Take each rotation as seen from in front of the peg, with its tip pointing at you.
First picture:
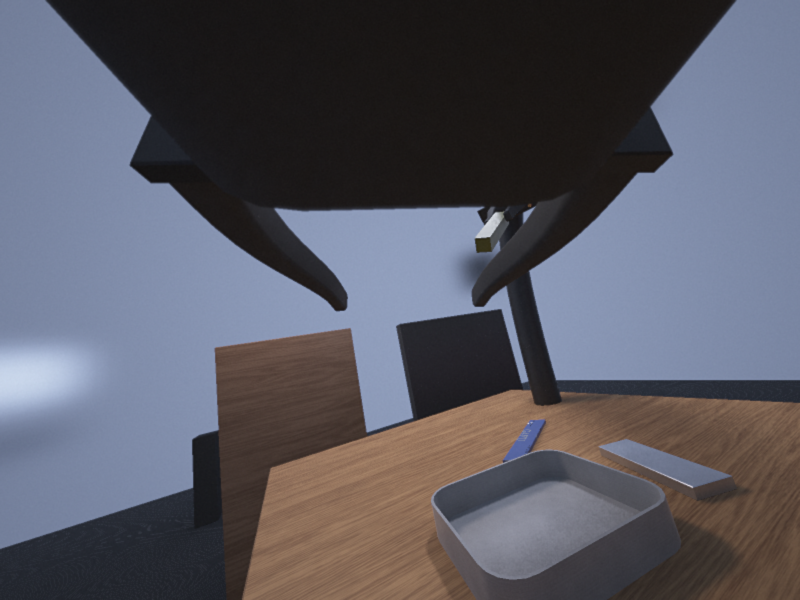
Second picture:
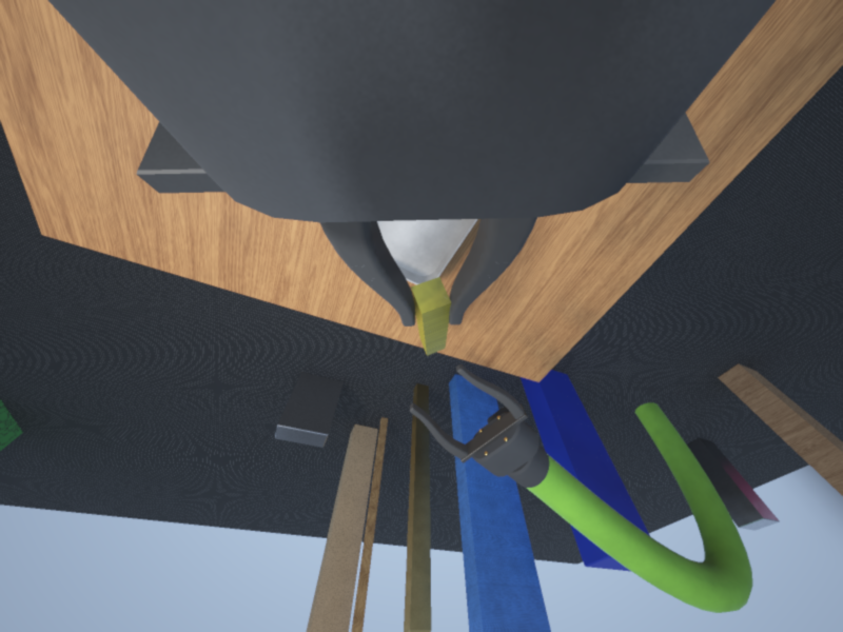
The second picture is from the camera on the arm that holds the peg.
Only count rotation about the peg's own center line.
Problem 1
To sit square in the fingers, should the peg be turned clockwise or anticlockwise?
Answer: Anticlockwise

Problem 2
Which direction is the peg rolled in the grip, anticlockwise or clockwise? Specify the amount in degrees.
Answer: 20° clockwise
